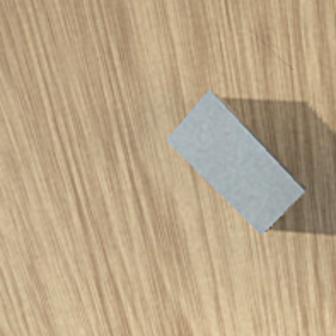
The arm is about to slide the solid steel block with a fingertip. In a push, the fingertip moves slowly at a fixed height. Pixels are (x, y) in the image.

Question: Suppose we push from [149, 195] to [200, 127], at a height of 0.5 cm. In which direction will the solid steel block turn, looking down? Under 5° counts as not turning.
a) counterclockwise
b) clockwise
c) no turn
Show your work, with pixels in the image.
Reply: In the image, it goes mostly up.
The center of mass is at [241, 166].
The push's line passes left of the center of mass.
Pushing up, left of the center of mass, turns it clockwise.
Answer: b
